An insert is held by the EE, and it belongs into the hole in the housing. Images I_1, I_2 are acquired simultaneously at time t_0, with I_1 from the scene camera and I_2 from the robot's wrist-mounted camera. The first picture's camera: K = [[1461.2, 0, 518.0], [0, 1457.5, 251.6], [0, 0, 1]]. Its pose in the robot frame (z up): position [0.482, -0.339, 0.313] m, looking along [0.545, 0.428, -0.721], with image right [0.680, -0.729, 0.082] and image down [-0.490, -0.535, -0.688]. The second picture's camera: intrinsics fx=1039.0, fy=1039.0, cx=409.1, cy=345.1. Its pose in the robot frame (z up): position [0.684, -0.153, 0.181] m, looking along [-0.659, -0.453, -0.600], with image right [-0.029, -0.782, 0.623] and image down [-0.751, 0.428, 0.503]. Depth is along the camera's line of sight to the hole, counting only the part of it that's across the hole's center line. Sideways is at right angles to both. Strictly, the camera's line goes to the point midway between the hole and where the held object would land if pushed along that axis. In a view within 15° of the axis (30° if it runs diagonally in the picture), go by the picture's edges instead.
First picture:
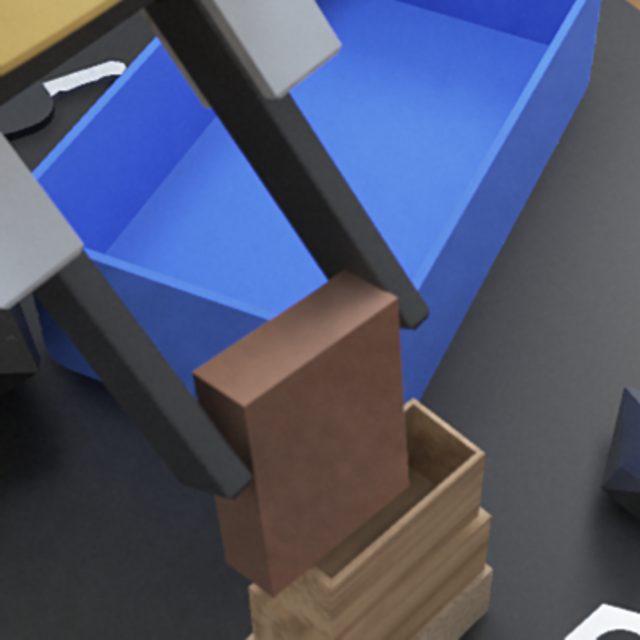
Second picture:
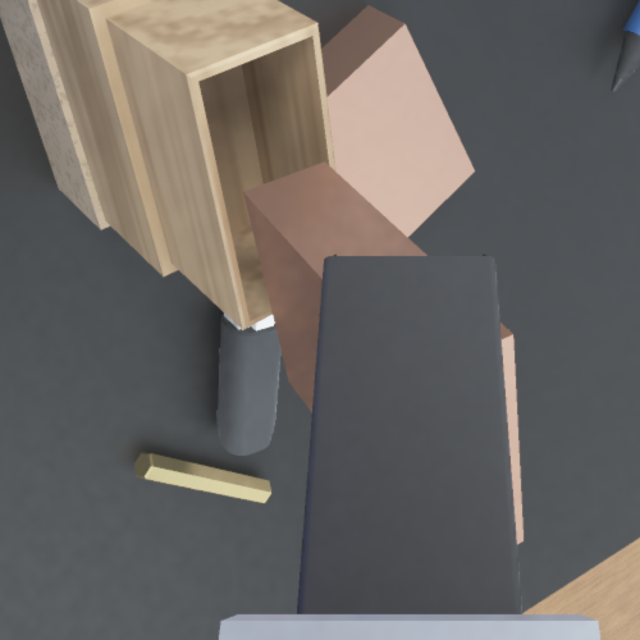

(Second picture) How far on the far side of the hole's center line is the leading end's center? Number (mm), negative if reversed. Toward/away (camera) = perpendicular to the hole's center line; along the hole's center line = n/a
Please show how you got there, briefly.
The second picture: leading end at (305,278), hole at (279,188)
The first picture: leading end at (320,523), hole at (374,487)
Let g be the gap along the axis, d the offset away from the second picture's camera, and s the offset downward in the second picture
s ≈ 8.2 mm
In the second picture it looks 11.5 mm out along the axis: 0.67 g + 0.74 d - 0.03 s = 11.5
In the first picture it looks -7.0 mm out along the axis: 0.56 g - 0.81 d + 0.15 s = -7.0
Solving: g = 3.6 mm, d = 12.6 mm
=> +12.6
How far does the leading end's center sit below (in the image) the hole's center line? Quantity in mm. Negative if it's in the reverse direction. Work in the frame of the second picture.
+8.2
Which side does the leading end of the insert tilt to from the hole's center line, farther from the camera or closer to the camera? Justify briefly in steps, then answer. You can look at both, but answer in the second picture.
If it were straight, the insert would be seen about 46° from end-on
It's seen about 39° from end-on
Its tail end leans 46 - 39 = 7° closer to the camera, so its leading end points farther from the camera
=> Farther
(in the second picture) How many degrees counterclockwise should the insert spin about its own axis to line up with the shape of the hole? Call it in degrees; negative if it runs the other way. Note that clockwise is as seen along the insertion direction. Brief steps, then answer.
Across its leading end, its midline runs from (267,293) to (342,263)
Matched to the hole, that would run from (267,293) to (343,263)
So it's rolled about 1° counterclockwise
=> -1
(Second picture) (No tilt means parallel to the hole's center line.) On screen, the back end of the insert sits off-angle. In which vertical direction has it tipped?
Down
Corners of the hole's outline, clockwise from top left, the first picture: (266,523), (413,403), (476,452), (331,579)
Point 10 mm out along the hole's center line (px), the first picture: (375,458)
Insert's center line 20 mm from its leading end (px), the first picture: (311,451)
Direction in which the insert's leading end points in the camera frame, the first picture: [0.00, 0.79, 0.62]
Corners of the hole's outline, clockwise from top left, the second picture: (198,81), (312,35), (343,272), (250,321)
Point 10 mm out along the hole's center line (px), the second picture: (317,217)
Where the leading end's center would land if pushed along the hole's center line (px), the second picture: (293,267)
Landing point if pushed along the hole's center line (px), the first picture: (320,533)
